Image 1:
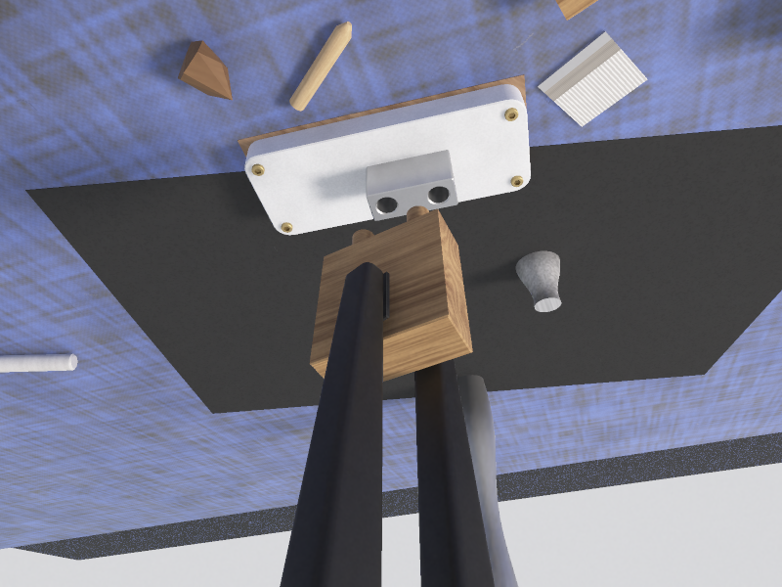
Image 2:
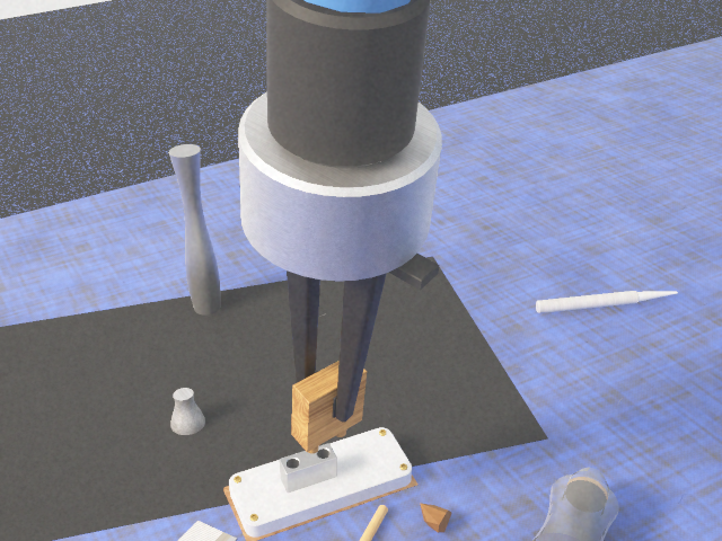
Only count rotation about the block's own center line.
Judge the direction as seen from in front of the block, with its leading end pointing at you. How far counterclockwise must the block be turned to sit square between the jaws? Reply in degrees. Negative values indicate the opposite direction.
-14.5

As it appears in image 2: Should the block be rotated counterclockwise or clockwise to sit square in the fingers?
Counterclockwise

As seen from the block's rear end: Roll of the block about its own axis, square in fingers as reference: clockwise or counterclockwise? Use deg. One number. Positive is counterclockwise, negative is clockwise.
-14.5
